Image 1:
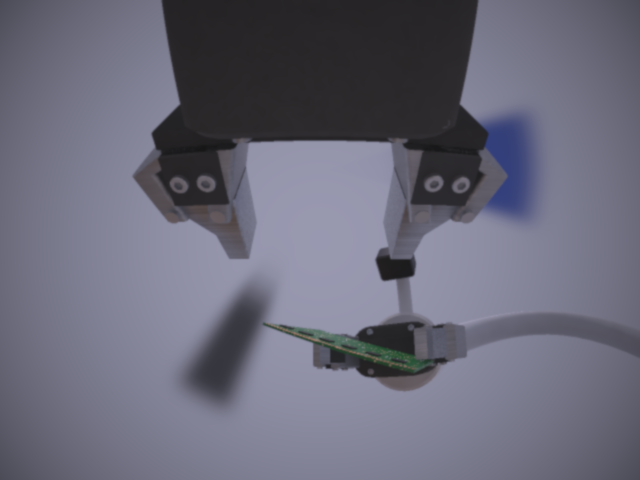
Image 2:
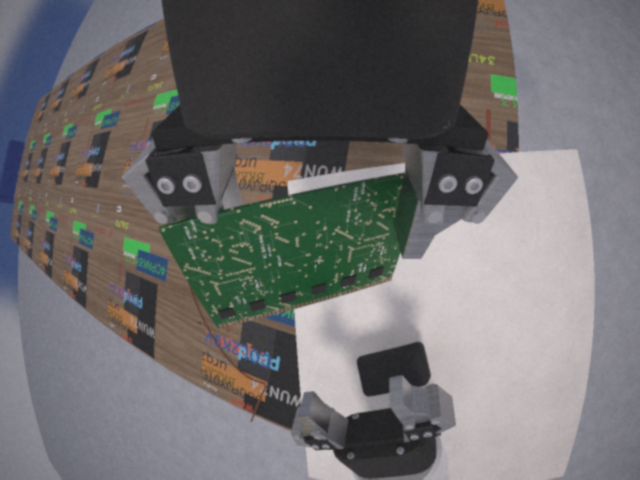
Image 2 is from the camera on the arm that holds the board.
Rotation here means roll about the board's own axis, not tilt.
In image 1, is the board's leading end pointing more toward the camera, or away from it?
Toward
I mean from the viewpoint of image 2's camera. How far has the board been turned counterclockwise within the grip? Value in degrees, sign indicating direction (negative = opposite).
+18
